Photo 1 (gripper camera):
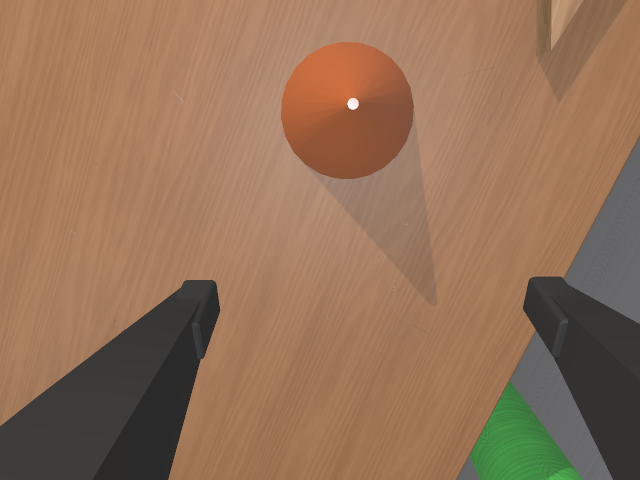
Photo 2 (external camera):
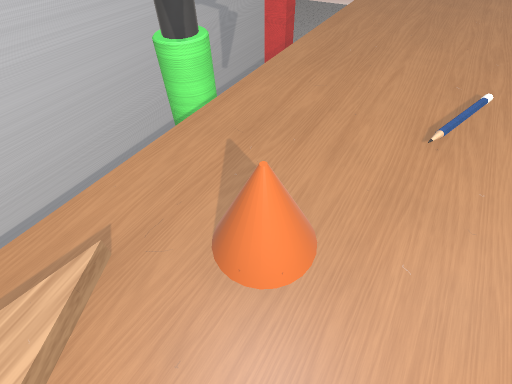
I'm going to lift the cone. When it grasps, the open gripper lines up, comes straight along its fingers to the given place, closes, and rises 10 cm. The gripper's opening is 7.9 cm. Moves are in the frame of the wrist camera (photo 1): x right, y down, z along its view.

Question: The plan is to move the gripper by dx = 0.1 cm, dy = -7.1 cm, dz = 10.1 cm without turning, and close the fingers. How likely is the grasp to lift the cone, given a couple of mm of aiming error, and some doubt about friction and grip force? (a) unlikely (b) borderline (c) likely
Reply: b

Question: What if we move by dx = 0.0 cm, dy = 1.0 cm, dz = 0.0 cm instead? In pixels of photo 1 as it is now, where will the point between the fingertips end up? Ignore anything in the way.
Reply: (370, 335)

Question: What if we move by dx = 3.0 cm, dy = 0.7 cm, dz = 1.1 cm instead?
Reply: (471, 314)

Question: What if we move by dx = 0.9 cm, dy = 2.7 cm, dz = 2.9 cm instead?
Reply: (387, 368)

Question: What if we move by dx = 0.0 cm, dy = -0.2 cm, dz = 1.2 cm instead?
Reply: (366, 284)

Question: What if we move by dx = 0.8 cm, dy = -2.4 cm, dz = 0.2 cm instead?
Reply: (398, 204)

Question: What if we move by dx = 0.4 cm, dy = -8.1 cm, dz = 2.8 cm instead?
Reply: (372, 30)

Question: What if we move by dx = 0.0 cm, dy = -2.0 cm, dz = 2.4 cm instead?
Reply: (362, 221)

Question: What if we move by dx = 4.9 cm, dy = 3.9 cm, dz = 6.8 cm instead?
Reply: (472, 371)
